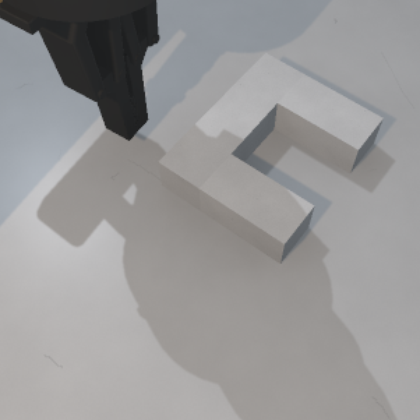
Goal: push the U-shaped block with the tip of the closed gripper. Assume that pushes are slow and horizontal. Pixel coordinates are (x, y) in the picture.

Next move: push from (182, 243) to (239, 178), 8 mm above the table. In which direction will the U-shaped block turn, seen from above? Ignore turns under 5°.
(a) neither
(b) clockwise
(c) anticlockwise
a
